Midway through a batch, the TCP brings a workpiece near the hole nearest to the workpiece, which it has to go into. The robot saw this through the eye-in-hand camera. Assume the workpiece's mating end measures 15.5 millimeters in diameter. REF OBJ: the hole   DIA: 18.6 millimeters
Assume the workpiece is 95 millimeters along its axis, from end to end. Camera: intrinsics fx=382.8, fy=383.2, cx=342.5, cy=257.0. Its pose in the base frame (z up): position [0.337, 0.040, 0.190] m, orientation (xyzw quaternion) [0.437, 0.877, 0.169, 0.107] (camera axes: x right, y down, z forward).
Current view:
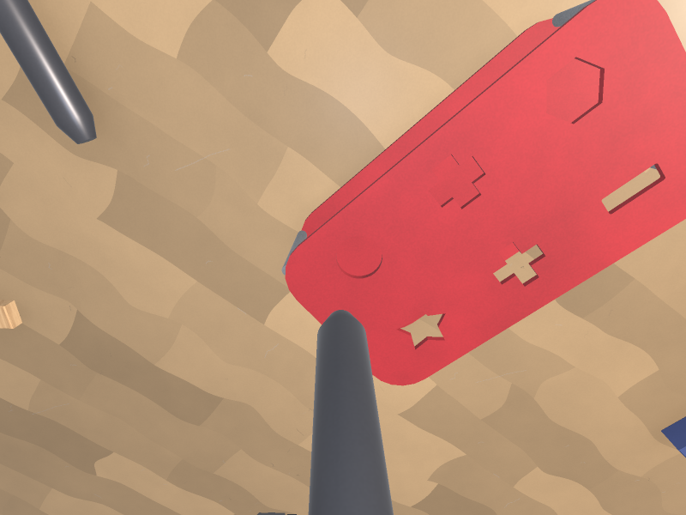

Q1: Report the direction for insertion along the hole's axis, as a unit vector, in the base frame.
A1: [0.00, 0.00, -1.00]
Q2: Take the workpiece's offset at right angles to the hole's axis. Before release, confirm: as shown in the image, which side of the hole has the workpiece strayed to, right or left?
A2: Left
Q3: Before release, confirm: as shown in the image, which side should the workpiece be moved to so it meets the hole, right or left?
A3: Right
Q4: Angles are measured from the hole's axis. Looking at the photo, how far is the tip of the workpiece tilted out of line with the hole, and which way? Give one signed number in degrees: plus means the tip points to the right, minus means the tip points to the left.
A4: -4°
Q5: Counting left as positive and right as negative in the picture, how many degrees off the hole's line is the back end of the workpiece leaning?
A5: -4°
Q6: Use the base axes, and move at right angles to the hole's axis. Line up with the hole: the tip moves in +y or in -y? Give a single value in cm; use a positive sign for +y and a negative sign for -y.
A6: -0.15
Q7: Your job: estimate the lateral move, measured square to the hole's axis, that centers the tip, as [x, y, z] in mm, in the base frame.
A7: [-12.1, -1.5, 0.0]
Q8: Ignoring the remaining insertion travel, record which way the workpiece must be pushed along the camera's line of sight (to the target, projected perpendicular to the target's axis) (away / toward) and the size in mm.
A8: Toward, 10.8 mm
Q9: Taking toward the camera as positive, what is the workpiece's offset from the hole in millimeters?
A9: -10.8 mm
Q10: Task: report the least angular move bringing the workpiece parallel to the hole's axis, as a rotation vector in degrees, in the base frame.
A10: [3, 2, 0]
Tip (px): [340, 320]
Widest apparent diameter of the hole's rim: 46 px
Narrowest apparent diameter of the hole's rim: 42 px
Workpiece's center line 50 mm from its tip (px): [347, 445]
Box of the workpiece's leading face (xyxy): [328, 309, 353, 331]
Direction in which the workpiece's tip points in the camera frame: [-0.03, -0.39, 0.92]
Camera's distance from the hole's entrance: 15.3 cm
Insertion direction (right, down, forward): [0.04, -0.39, 0.92]
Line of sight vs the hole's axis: 23°
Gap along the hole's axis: 3.00 cm
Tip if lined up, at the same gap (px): [359, 293]
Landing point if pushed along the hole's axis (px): [344, 281]
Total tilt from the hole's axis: 4°
